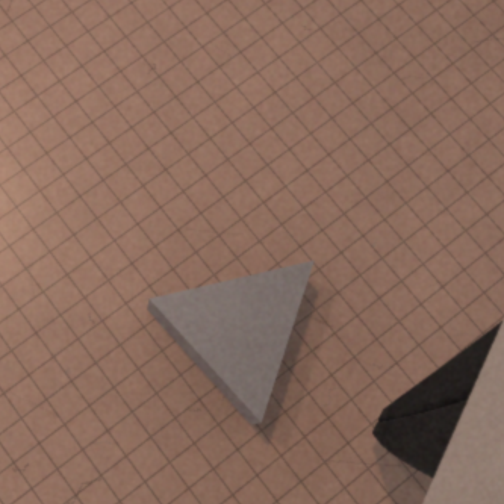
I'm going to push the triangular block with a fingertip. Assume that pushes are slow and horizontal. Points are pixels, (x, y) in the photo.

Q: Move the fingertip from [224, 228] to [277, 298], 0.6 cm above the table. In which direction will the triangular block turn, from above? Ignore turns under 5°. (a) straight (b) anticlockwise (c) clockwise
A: c

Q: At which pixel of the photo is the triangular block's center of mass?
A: [237, 330]
